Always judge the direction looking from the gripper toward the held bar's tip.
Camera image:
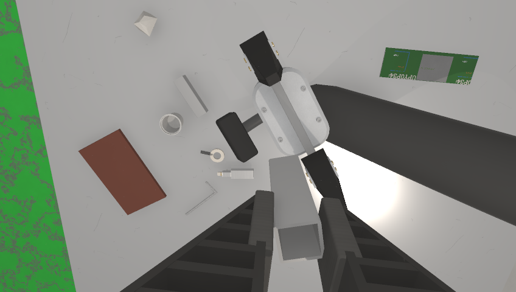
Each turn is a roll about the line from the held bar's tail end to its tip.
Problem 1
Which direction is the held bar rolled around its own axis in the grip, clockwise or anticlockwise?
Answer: anticlockwise
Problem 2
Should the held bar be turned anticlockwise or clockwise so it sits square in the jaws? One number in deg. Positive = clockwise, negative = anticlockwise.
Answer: 15
